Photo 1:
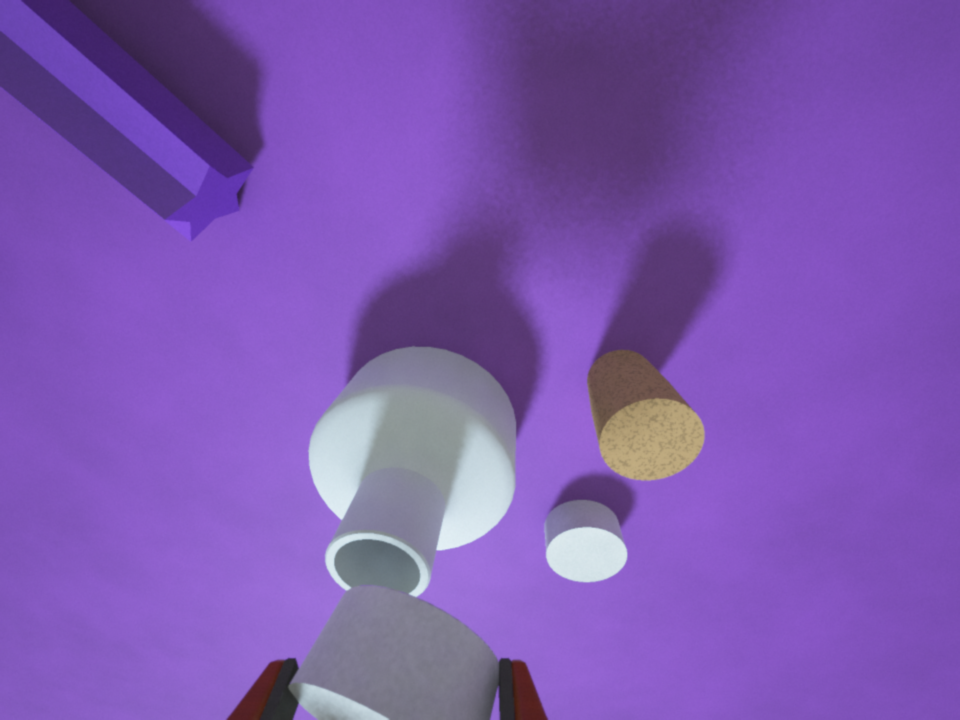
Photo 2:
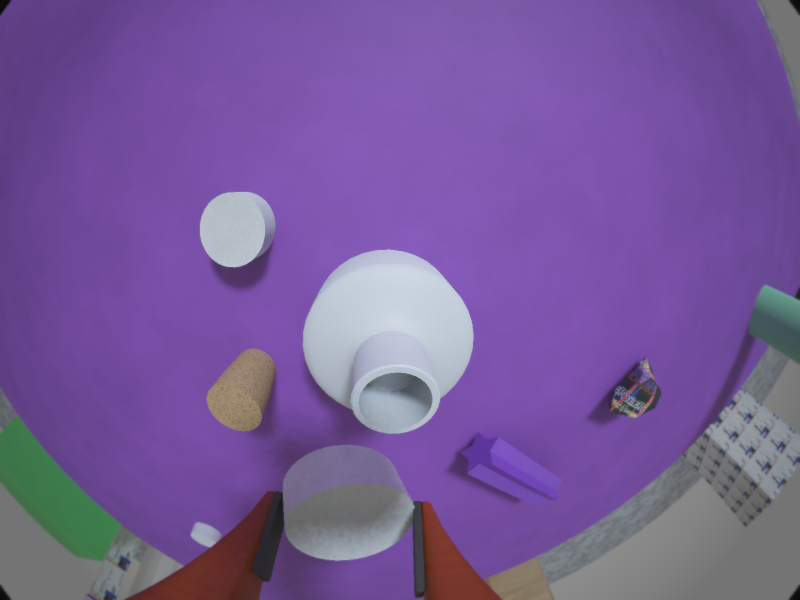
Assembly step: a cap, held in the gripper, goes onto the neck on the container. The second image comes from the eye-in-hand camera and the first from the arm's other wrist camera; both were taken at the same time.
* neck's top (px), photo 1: [377, 570]
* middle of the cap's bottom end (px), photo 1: [418, 636]
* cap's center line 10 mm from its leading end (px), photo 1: [387, 713]
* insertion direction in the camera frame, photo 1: [0.09, -0.43, 0.90]
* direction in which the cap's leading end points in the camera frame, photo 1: [0.32, -0.52, 0.79]
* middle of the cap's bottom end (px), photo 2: [341, 488]
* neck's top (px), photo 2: [395, 403]
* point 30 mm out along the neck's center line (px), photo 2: [408, 497]
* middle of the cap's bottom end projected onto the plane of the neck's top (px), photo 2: [344, 435]
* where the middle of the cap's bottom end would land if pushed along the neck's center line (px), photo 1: [439, 538]
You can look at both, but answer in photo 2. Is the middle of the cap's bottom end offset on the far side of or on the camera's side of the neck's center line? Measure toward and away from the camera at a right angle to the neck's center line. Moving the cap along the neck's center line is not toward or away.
far side
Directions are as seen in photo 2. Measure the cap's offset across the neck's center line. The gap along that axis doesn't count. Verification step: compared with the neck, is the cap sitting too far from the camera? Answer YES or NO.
YES
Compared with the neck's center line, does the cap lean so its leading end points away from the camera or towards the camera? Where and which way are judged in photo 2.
away
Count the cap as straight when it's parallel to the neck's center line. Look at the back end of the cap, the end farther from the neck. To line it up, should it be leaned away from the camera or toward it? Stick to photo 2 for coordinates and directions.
Away
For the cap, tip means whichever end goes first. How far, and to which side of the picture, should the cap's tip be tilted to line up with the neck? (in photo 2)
13° to the right
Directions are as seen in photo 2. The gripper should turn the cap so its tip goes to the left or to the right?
So the tip goes to the right.
